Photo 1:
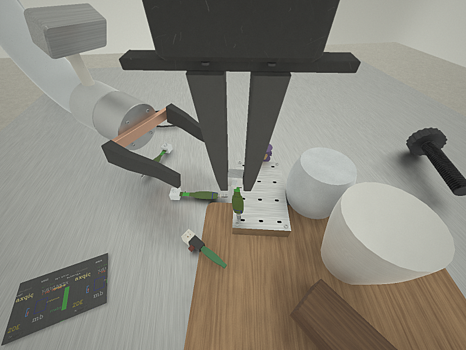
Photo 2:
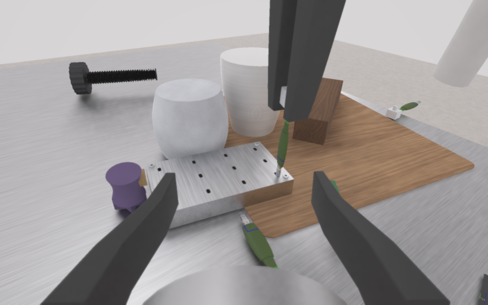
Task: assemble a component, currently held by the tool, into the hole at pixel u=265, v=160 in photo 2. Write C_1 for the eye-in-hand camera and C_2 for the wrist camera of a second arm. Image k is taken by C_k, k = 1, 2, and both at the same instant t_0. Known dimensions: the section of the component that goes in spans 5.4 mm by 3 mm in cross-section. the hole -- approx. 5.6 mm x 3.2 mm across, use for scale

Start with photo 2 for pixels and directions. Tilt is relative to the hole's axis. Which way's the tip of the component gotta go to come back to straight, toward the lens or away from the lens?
Toward
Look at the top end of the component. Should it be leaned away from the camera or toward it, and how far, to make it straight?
Away from the camera, 2.8 degrees
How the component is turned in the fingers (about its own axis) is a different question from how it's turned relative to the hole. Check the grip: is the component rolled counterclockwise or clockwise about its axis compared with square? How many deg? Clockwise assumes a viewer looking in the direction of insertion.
Unclear from this view: probably between 37.0° clockwise and 16.0° counterclockwise. I'd look again from closer, or from another side.
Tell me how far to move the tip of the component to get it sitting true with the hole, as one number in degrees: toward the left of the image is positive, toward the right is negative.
-2.4°
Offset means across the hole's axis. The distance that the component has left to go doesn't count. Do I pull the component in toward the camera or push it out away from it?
Push it out away from the camera, 24 mm.
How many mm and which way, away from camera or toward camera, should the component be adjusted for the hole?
24 mm away from the camera.
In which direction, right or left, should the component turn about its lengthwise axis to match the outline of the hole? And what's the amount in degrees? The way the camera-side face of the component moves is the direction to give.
Unclear from this view: somewhere between 37.0° left and 17.0° right. A closer look or another angle would help.
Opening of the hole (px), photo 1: [261, 221]
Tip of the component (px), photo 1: [238, 218]
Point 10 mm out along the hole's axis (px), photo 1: [261, 216]
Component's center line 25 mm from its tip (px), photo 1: [238, 207]
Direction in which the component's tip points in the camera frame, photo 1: [0.06, 0.67, 0.74]
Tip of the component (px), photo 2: [277, 177]
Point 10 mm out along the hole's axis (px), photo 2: [265, 152]
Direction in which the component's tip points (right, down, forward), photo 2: [-0.06, 0.81, 0.59]
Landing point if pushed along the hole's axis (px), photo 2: [277, 177]
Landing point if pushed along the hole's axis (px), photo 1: [238, 218]
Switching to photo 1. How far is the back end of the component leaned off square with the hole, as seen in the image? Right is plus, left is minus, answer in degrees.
-3.6°
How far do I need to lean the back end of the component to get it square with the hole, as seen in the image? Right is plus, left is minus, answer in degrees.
3.6°
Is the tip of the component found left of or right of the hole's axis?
Left
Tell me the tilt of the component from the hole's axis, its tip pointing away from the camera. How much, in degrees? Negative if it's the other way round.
1.1
